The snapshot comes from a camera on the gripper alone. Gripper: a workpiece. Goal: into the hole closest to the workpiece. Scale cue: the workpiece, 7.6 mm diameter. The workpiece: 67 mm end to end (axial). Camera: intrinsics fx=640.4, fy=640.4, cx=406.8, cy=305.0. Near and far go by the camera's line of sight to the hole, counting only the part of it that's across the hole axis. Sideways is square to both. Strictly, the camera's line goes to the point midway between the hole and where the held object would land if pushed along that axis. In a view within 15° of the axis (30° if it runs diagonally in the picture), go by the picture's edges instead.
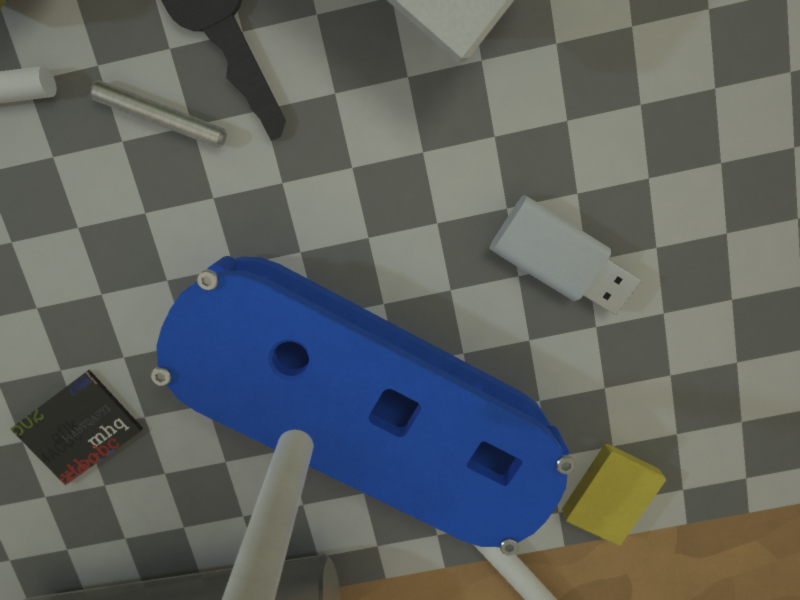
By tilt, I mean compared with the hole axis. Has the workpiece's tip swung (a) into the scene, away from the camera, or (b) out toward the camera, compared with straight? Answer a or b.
b
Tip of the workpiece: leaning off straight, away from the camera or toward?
Toward
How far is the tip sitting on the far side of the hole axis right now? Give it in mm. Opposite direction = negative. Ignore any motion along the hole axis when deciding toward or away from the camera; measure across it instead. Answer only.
5.1
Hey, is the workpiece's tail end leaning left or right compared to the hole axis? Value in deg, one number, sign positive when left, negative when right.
-2
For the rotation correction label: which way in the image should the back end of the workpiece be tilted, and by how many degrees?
Left, 2°
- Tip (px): [295, 445]
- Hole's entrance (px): [289, 360]
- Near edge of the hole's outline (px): [296, 344]
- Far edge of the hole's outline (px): [283, 375]
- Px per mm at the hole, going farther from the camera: 3.6
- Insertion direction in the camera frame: [0.00, -0.27, 0.96]
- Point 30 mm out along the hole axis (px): [265, 409]
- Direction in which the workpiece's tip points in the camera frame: [0.00, -0.33, 0.94]
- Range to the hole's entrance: 16.9 cm
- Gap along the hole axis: 30.5 mm
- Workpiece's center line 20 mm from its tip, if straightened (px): [277, 496]
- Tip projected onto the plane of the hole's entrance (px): [315, 389]
